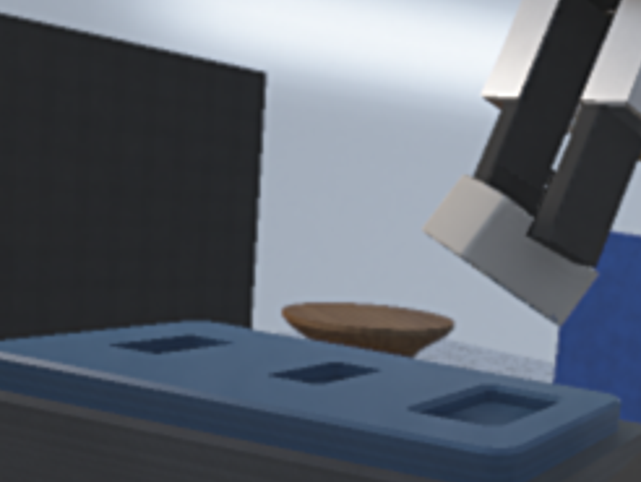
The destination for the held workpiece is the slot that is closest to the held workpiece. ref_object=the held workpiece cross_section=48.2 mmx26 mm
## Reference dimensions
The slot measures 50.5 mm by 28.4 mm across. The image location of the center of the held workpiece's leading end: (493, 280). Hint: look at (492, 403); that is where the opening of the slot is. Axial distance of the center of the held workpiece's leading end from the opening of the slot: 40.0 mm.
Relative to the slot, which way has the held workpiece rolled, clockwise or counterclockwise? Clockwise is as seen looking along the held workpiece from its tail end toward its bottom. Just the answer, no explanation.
clockwise

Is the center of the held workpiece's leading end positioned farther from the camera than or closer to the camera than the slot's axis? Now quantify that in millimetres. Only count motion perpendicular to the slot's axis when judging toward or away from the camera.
Unclear from this view: somewhere between 11.0 mm closer and 5.0 mm farther. I'd look again from closer, or from another side.

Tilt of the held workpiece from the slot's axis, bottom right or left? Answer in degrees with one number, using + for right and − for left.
-30

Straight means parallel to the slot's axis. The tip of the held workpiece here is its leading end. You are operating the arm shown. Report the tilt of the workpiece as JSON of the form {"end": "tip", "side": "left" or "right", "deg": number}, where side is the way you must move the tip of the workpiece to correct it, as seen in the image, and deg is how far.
{"end": "tip", "side": "right", "deg": 30}

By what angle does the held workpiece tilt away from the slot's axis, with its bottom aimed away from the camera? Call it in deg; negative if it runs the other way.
-7

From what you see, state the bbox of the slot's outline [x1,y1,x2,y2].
[408, 384, 564, 425]

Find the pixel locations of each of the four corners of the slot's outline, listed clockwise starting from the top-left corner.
(408, 409), (490, 384), (564, 398), (494, 425)

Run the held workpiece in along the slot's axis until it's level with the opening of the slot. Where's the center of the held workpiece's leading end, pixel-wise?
(481, 403)

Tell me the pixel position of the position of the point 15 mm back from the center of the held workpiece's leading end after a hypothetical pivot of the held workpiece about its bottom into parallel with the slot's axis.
(497, 233)
